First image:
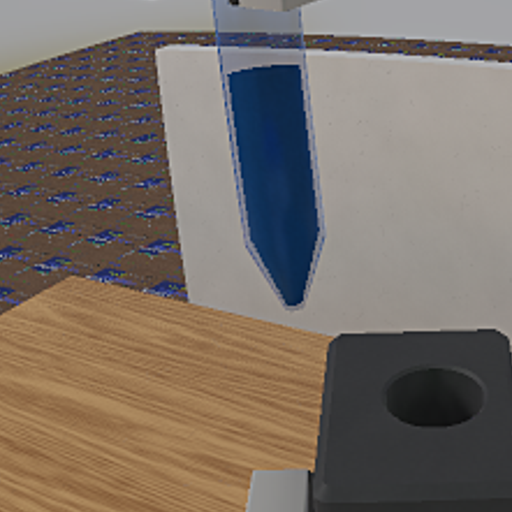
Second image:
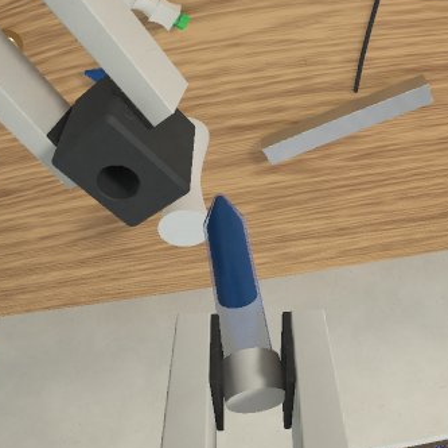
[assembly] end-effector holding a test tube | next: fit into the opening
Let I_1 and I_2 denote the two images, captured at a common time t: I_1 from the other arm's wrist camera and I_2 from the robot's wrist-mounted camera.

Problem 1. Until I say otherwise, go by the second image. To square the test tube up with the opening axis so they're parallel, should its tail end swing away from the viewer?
No
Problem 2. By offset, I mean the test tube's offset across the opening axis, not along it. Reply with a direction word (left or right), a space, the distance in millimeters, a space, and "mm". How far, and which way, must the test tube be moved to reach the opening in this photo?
left 30.5 mm
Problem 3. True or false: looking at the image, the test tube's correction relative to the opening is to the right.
False
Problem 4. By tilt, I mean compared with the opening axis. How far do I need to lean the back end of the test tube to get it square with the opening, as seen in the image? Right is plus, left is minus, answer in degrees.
-9°
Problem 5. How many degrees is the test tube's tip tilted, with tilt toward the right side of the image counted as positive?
-9°
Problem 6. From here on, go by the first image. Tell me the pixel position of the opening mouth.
[434, 394]
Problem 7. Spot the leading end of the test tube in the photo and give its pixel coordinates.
[294, 307]
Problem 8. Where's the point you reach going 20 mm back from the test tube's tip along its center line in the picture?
[277, 179]
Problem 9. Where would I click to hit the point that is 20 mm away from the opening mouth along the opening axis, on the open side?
[431, 260]
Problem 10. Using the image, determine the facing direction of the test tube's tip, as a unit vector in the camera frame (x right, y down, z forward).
[0.09, 0.92, 0.39]
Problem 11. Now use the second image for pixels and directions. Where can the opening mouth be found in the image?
[117, 183]
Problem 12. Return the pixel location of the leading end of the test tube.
[219, 196]
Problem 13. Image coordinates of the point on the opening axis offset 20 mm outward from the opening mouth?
[107, 230]
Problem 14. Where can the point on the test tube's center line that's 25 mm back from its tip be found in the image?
[231, 263]
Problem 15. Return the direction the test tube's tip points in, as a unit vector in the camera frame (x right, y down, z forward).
[-0.16, -0.78, 0.61]
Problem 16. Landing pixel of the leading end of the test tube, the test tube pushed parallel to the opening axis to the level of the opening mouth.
[219, 195]
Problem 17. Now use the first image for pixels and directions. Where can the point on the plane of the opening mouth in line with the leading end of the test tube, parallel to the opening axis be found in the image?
[294, 309]
